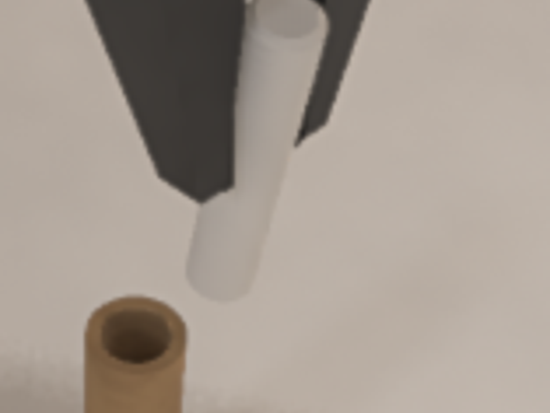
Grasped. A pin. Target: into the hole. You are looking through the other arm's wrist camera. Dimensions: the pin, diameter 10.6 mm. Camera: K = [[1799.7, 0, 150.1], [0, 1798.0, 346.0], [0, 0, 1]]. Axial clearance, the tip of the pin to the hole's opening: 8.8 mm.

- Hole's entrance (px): (136, 334)
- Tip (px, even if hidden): (219, 277)
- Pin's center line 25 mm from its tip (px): (245, 174)
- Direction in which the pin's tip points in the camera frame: [-0.12, 0.54, 0.83]
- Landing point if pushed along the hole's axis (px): (215, 316)

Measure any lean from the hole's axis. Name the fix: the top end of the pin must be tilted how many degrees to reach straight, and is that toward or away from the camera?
7 degrees away from the camera

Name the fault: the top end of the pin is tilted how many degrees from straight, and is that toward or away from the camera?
7 degrees toward the camera

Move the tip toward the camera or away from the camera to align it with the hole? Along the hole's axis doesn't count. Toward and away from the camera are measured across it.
Toward

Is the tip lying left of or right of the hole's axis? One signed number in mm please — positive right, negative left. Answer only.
11.8

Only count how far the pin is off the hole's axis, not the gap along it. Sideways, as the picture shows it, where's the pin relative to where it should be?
Too far right

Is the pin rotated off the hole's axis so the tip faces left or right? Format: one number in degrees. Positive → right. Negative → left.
-5

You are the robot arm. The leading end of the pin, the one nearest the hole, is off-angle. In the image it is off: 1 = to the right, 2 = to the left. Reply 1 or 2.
2
